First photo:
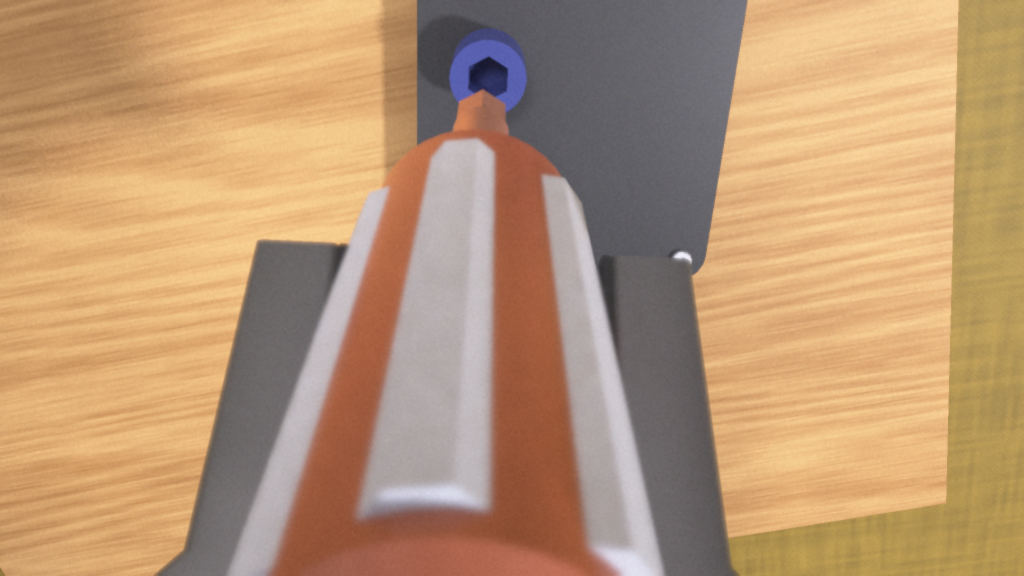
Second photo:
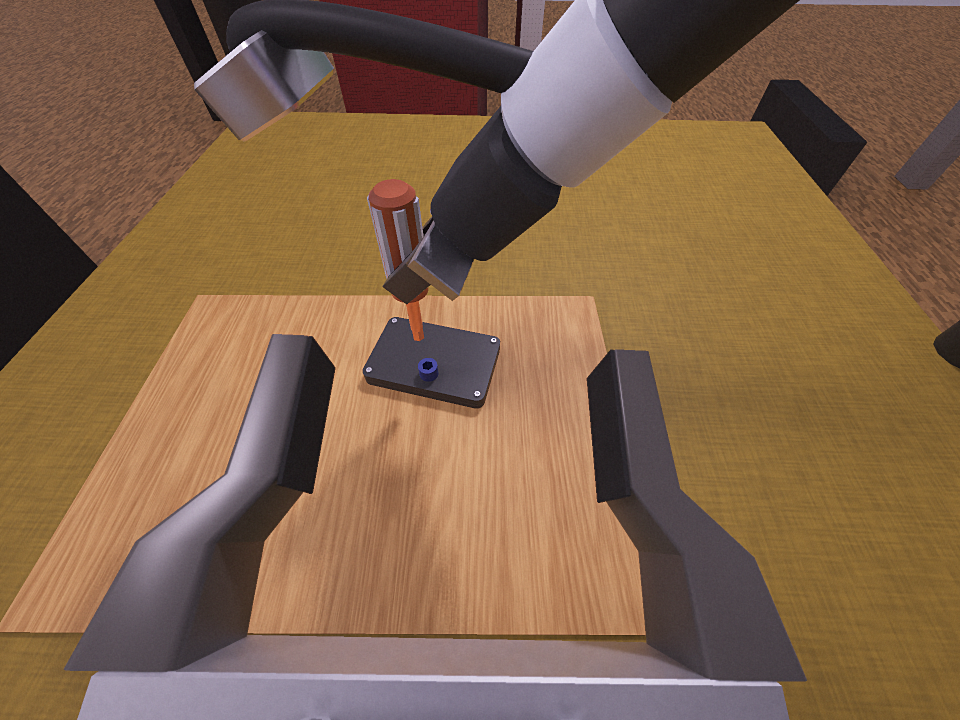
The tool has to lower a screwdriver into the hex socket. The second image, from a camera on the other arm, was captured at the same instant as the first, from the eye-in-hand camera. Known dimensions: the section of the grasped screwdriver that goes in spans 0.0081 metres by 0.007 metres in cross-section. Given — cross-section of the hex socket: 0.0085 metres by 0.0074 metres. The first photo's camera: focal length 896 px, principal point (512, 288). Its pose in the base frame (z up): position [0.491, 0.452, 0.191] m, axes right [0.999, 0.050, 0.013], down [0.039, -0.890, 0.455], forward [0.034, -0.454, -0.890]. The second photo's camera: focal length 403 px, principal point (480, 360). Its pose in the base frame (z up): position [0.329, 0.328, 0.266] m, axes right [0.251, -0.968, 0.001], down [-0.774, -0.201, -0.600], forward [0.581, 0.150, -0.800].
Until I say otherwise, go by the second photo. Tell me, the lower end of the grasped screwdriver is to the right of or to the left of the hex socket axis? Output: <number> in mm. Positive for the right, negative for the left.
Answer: -2.6
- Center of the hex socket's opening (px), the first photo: (488, 78)
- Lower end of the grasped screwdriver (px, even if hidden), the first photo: (481, 114)
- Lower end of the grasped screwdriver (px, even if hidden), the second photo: (418, 337)
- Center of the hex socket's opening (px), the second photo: (427, 365)
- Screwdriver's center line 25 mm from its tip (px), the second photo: (413, 311)
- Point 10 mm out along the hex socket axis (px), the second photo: (426, 357)
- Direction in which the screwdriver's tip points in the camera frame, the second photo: [0.00, 0.60, 0.80]
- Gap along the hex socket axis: 32.7 mm
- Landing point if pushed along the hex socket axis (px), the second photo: (424, 365)
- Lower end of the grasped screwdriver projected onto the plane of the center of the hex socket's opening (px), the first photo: (484, 65)
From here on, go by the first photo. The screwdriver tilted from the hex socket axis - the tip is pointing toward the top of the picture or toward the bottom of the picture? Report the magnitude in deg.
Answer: 0°
